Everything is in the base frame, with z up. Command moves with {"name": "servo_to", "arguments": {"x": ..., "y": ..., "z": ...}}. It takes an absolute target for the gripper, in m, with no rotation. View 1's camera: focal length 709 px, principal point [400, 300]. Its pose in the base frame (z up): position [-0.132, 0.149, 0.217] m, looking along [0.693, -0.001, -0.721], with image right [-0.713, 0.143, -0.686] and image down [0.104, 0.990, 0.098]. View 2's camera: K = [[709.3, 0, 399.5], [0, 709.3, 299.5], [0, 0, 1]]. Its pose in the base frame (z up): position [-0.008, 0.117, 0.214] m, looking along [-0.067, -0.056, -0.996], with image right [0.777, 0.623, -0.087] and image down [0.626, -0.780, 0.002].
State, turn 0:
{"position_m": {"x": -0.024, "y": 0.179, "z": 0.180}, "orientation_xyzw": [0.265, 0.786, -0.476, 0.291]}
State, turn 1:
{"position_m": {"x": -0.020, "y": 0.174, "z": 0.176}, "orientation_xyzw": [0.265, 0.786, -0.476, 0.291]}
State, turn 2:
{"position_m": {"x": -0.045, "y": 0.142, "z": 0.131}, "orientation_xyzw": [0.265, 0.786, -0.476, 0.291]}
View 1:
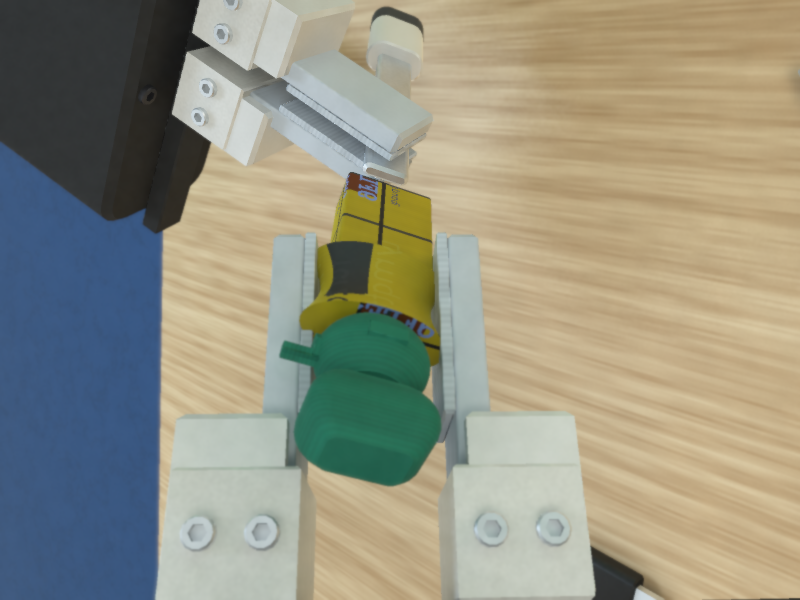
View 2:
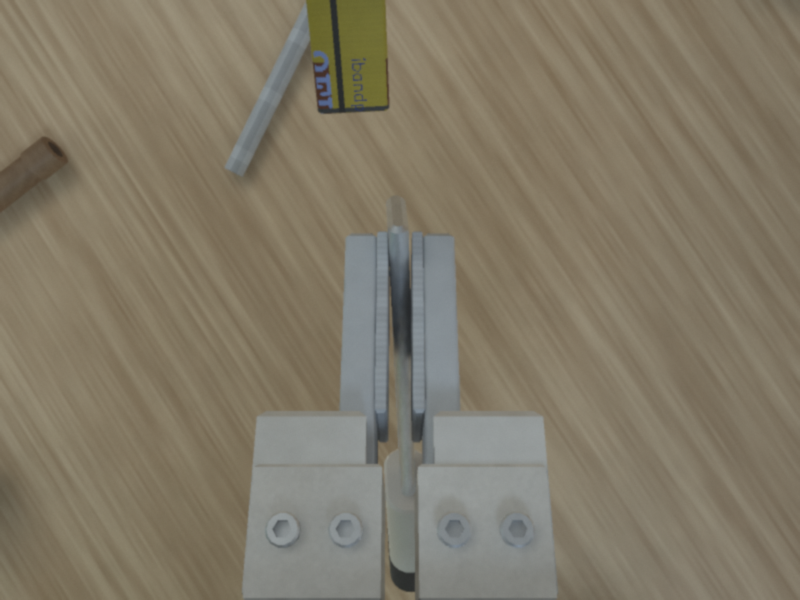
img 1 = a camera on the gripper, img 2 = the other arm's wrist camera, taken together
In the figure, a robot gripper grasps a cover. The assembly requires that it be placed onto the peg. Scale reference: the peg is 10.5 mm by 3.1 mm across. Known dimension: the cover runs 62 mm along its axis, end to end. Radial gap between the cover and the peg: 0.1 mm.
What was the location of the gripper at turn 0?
{"x": -0.024, "y": 0.179, "z": 0.180}

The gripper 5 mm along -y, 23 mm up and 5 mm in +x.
{"name": "servo_to", "arguments": {"x": -0.040, "y": 0.137, "z": 0.154}}

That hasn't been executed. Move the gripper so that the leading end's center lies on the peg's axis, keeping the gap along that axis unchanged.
{"name": "servo_to", "arguments": {"x": -0.042, "y": 0.146, "z": 0.129}}
